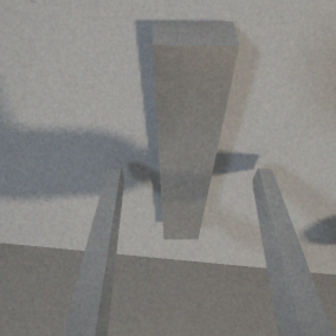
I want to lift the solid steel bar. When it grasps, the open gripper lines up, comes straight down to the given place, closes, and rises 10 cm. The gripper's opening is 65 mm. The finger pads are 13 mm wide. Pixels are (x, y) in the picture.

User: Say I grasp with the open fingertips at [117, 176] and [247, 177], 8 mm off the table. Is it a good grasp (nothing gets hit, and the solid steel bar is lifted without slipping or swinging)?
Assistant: Yes.
